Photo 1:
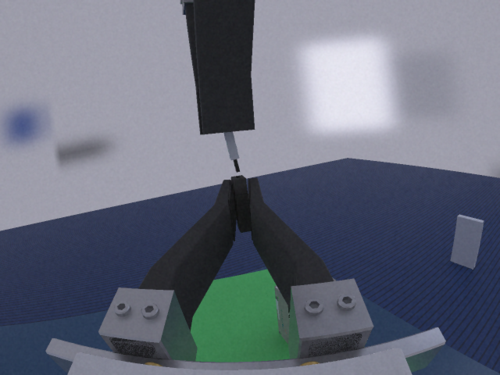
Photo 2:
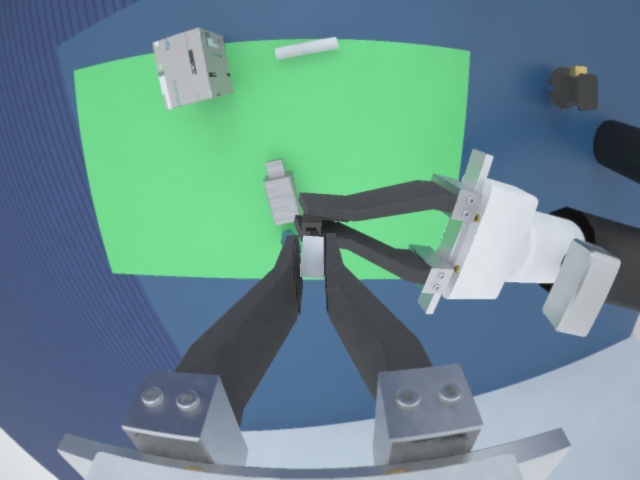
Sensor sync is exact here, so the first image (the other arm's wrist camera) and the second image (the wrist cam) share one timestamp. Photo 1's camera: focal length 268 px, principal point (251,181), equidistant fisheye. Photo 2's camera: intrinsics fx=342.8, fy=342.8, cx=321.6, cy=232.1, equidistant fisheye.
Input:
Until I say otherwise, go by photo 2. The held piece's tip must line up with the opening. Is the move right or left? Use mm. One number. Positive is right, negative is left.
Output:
-1.8
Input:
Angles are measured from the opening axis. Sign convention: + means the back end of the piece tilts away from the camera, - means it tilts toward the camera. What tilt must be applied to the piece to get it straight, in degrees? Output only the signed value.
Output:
-7
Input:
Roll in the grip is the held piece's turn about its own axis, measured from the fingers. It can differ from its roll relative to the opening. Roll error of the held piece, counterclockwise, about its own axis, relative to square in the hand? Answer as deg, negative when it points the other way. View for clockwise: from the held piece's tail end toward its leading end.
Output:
-8
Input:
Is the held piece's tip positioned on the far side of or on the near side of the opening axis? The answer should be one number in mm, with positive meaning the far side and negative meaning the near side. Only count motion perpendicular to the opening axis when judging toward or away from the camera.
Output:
-0.2
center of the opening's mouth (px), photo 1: (238,177)
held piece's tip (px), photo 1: (237,171)
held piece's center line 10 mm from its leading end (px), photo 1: (232,151)
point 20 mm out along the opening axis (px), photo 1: (232,136)
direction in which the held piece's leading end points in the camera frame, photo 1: [0.24, 0.95, 0.20]
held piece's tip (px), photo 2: (315,232)
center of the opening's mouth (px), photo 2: (311,229)
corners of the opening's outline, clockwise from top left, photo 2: (306,227), (316,227), (316,231), (306,231)
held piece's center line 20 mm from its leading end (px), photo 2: (313,258)
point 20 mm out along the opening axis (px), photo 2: (309,250)
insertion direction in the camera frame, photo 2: [0.01, -0.43, 0.90]
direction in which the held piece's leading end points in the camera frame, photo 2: [0.02, -0.54, 0.84]
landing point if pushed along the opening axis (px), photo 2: (315,229)
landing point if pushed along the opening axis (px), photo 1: (238,177)
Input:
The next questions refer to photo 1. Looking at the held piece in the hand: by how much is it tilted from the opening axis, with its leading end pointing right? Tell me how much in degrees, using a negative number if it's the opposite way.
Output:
+7
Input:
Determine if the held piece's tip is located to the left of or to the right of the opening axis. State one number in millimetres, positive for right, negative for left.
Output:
+0.3
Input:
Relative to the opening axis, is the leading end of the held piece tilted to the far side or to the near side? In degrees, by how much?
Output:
0 deg
